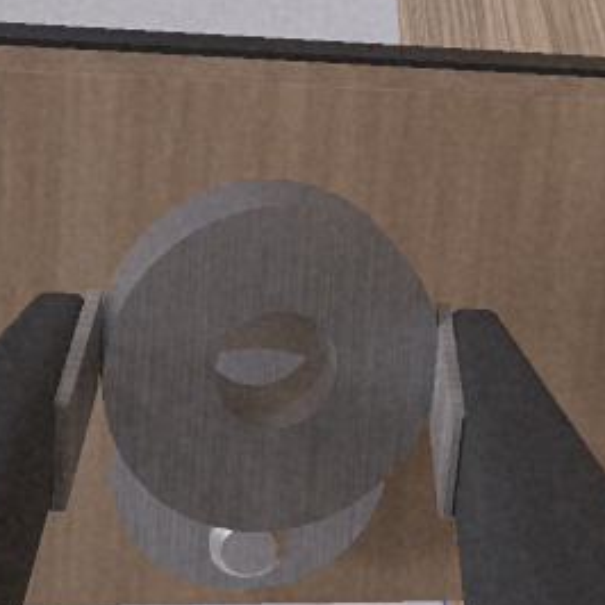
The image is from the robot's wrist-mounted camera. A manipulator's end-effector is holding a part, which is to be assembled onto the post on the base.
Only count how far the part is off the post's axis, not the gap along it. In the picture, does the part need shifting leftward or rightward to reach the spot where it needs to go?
It needs shifting leftward.
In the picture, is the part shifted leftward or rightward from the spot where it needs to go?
It's shifted rightward.
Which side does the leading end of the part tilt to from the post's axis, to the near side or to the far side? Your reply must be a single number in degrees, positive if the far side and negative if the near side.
9
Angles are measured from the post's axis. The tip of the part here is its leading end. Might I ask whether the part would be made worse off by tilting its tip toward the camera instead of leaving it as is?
No
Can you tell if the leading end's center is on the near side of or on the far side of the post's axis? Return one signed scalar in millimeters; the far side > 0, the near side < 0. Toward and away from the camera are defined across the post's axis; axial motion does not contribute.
-29
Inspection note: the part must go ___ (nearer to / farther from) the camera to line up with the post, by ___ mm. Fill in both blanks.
Farther from, 29 mm
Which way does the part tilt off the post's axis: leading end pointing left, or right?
left
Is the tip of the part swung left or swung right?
It's swung left.
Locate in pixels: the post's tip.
(248, 550)
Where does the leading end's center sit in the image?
(260, 330)
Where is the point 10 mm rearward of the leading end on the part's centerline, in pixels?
(272, 359)
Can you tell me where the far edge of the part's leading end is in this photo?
(259, 480)
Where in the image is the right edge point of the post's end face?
(276, 549)
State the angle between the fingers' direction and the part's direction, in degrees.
15
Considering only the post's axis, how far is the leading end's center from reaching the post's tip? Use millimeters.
4 mm
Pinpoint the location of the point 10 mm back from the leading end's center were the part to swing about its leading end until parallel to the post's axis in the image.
(259, 374)
